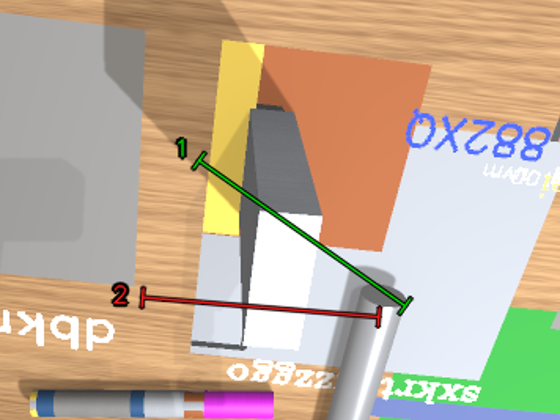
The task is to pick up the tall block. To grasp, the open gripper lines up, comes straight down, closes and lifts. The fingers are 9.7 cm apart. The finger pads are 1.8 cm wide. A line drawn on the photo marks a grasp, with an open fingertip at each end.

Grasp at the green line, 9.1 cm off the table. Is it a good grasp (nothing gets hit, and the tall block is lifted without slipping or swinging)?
Yes.
